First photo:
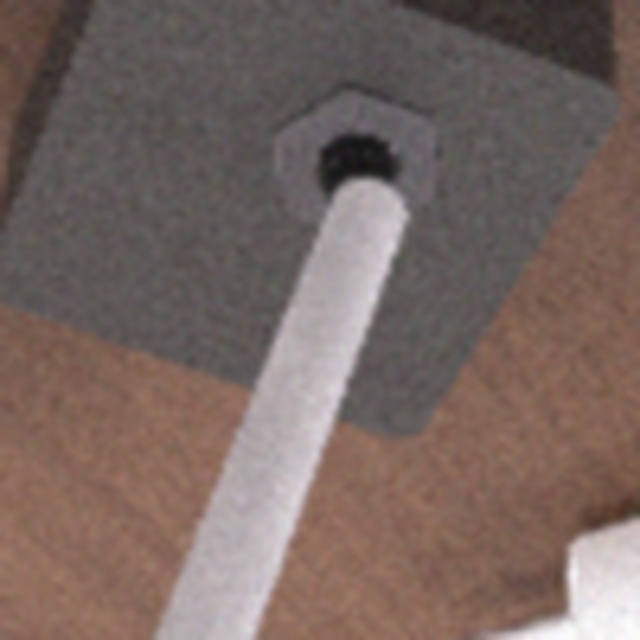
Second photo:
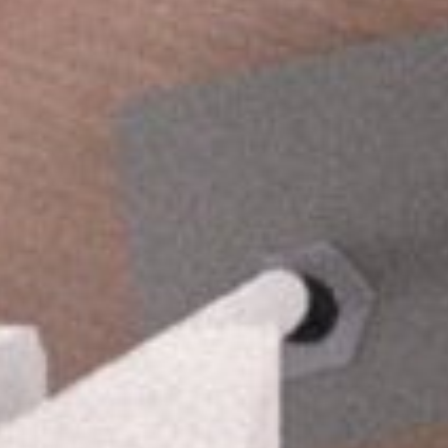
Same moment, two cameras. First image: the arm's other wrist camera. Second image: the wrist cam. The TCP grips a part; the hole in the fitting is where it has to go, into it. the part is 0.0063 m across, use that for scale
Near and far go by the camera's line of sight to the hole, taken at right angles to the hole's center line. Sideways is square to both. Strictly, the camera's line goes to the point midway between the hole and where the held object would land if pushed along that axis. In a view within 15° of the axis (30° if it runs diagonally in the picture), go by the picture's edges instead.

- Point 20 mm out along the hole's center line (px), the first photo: x=349, y=322
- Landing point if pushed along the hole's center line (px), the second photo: x=283, y=299
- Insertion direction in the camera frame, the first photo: [0.10, -0.78, 0.62]
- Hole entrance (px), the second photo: x=304, y=311
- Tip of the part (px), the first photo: x=367, y=213
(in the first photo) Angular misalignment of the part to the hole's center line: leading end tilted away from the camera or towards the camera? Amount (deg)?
4 degrees away
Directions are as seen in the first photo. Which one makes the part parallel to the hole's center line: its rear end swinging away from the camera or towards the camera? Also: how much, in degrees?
4 degrees away
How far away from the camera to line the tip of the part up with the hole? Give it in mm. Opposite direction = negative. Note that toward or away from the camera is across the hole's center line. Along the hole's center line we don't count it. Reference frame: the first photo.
-2.3
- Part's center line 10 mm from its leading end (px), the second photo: x=263, y=311
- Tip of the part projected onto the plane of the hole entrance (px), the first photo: x=368, y=194
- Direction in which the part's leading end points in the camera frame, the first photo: [0.28, -0.71, 0.65]
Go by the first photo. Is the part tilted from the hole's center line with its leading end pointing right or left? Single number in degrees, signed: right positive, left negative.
11
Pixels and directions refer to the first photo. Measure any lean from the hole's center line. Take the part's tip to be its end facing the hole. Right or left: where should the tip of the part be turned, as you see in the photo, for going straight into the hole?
left
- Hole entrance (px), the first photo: x=356, y=170
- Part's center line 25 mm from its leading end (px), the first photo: x=301, y=384
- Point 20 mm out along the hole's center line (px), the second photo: x=239, y=342
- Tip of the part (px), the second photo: x=275, y=302
